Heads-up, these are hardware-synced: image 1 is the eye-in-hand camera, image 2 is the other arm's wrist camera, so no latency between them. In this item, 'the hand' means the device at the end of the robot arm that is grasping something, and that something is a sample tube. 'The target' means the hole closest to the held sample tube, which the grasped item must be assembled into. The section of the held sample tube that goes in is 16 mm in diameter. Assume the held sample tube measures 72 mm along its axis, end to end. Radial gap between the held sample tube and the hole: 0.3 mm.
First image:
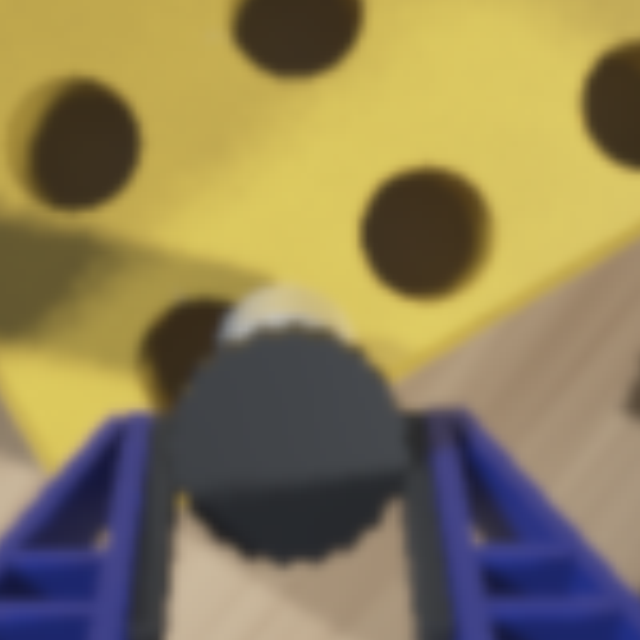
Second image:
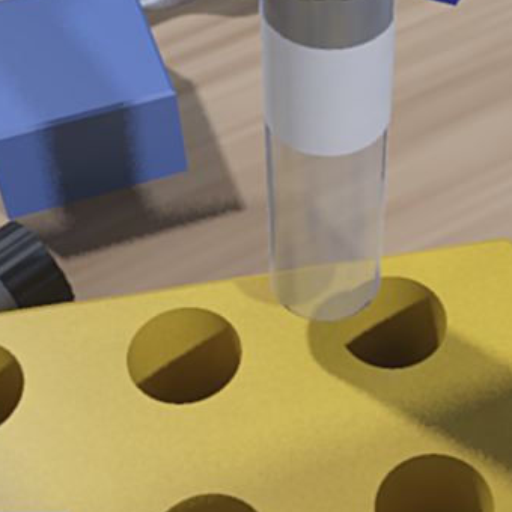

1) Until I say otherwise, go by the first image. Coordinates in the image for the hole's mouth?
(205, 365)

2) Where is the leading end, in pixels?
(287, 353)

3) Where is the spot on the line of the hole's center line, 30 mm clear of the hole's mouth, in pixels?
(195, 379)

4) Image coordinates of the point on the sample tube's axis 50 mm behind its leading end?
(288, 413)

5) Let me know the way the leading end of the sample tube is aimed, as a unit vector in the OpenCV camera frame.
[0.01, -0.15, 0.99]

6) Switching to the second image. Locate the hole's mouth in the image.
(392, 321)

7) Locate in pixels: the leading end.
(325, 280)

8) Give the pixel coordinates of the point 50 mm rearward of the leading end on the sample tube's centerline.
(328, 25)

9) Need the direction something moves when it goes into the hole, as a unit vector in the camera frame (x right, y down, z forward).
[-0.08, 0.62, 0.78]

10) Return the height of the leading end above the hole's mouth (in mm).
8.4 mm

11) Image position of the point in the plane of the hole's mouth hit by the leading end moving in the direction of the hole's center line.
(326, 312)

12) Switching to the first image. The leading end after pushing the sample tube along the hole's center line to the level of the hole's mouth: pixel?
(287, 350)

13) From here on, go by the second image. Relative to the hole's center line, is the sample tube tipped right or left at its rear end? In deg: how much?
right, 1°

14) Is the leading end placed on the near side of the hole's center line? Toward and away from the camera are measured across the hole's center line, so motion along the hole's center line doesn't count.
no

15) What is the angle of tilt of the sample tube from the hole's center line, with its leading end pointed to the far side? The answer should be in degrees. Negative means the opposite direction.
-3

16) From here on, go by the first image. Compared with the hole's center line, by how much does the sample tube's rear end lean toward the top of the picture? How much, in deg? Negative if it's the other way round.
-4

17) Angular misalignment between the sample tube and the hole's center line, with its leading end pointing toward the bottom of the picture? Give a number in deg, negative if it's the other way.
-4
